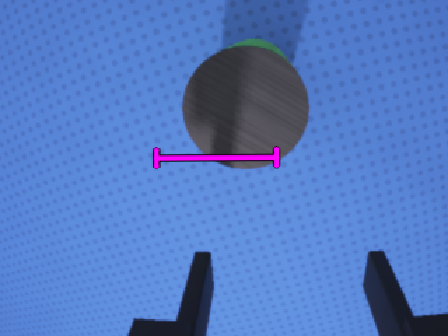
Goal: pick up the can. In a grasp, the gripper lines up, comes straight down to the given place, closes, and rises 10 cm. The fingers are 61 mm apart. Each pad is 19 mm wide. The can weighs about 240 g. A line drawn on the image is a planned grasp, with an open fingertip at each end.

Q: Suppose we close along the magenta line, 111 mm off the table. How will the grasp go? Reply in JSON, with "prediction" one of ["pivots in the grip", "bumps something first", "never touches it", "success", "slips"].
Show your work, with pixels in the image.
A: Open fingertips: (156, 158) and (276, 157)
Way in: a finger hits the can at (279, 156).
Answer: {"prediction": "bumps something first"}
